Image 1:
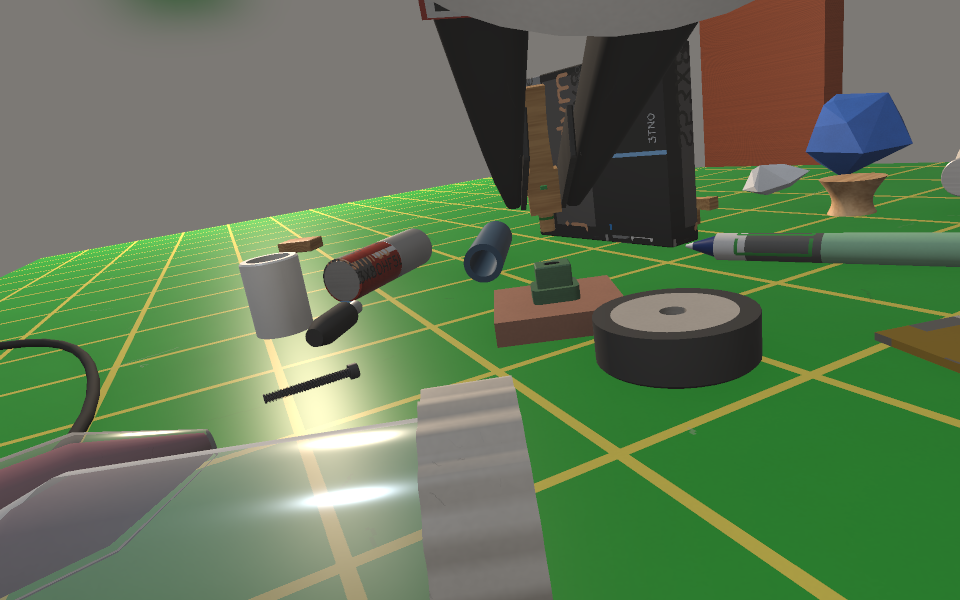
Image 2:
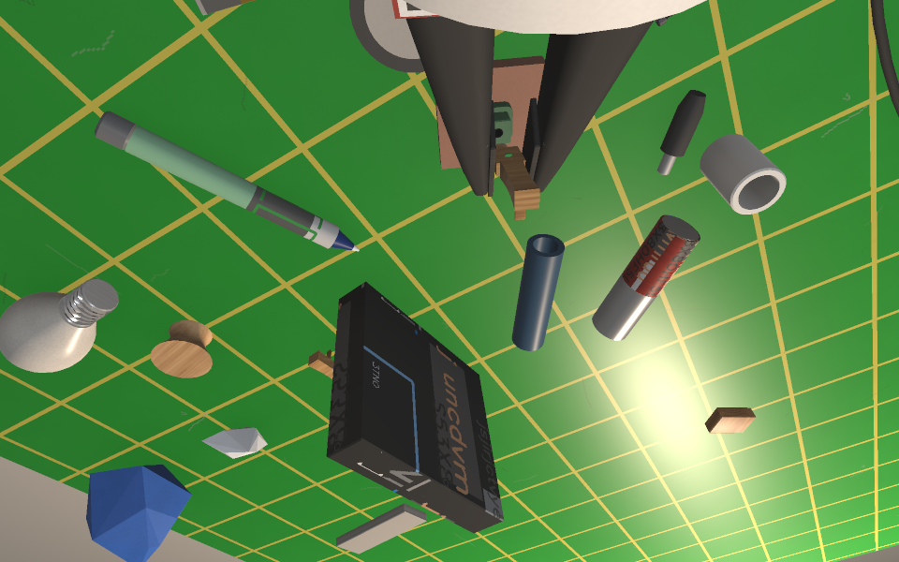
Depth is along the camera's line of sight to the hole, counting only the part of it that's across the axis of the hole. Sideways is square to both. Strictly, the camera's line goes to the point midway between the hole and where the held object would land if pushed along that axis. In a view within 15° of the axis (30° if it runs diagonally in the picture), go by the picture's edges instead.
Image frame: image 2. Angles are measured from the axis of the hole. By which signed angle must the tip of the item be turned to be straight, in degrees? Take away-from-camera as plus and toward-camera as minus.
-8°

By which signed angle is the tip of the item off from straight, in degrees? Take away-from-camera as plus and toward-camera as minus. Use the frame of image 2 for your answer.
+8°

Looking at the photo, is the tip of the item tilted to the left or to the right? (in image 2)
To the left.

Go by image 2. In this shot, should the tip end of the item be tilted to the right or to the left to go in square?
It should be tilted to the right.
